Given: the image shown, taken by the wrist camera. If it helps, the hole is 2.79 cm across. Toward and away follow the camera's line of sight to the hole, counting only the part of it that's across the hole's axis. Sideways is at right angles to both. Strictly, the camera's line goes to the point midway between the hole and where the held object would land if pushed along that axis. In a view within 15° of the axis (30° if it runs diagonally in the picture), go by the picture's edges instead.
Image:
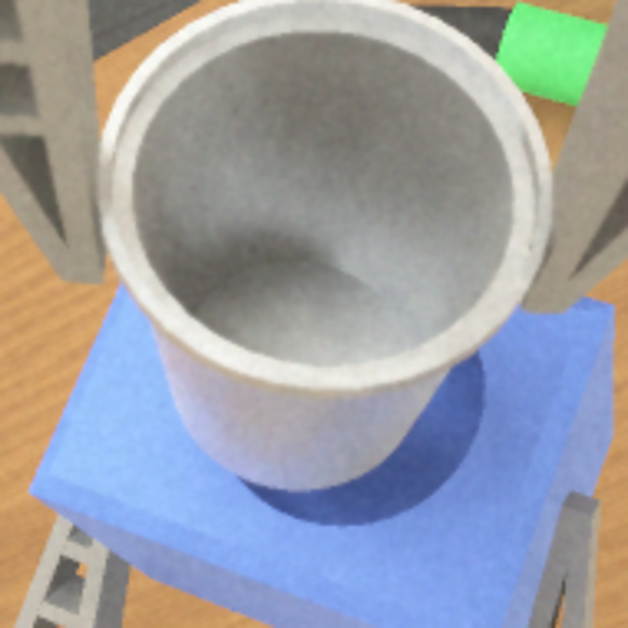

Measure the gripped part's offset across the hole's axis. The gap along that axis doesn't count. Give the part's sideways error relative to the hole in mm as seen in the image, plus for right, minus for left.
-3.2 mm
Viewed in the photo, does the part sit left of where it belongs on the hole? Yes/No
Yes
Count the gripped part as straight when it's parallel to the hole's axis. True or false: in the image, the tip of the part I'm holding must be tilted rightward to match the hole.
True
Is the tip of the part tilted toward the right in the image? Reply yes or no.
no
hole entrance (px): (345,390)
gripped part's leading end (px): (296,369)
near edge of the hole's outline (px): (411,508)
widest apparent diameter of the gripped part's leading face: 252 px
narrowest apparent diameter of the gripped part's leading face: 232 px
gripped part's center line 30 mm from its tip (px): (317,224)
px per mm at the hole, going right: 9.9
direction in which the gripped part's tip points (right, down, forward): [-0.01, 0.43, 0.90]
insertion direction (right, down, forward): [0.23, 0.36, 0.90]
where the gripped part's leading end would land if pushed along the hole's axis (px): (311,395)
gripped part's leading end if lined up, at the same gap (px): (331,364)
